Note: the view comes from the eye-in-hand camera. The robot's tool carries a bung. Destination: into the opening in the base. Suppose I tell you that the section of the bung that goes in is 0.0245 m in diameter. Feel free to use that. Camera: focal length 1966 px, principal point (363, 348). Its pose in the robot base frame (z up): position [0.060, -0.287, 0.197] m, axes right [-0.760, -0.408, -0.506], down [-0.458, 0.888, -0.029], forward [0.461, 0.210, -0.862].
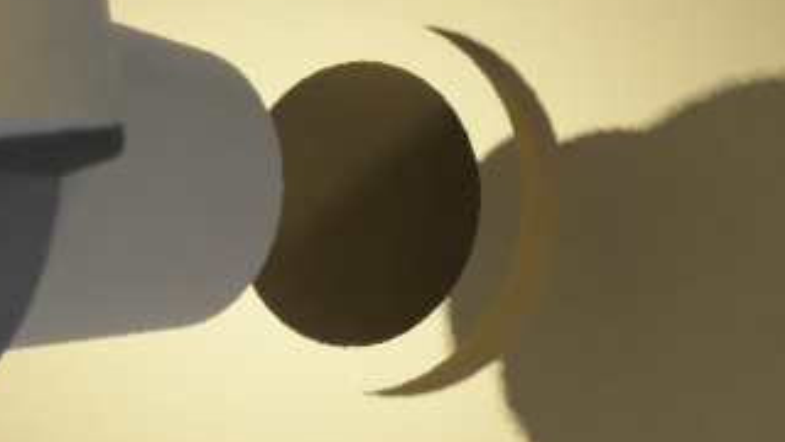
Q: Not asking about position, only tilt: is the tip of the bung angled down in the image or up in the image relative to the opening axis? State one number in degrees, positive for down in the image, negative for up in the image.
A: -3.1
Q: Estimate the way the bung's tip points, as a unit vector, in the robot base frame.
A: [-0.09, -0.08, -0.99]
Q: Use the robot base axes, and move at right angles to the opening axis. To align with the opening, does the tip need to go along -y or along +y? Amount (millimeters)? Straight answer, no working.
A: -y, 0.5 mm
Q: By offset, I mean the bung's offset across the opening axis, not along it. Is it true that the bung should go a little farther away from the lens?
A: Yes
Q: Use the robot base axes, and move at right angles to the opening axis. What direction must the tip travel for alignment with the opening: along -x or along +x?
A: +x
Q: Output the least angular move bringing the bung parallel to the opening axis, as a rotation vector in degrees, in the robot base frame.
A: [5, -5, 0]
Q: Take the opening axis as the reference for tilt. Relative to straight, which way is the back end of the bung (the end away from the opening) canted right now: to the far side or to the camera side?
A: Far side
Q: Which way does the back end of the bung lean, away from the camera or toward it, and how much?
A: Away from the camera, 6.2 degrees.
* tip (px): (174, 188)
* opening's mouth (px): (352, 204)
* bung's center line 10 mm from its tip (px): (76, 179)
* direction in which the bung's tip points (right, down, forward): [0.60, 0.00, 0.80]
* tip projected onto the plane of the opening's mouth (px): (370, 221)
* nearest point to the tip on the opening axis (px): (154, 168)
